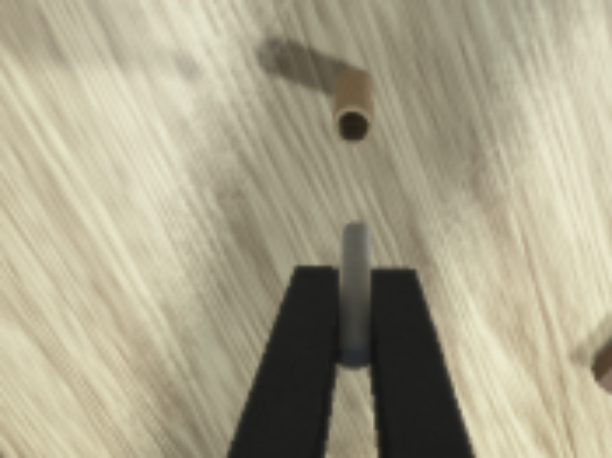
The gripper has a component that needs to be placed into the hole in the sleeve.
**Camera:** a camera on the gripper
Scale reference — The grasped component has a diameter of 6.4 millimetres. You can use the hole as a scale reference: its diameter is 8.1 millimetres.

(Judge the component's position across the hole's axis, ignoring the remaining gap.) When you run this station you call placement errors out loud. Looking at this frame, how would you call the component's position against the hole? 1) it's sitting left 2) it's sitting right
2

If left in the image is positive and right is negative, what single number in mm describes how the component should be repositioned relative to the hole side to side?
+1.6 mm

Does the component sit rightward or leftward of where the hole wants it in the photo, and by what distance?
Rightward, 1.6 mm

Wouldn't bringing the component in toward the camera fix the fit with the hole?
Yes
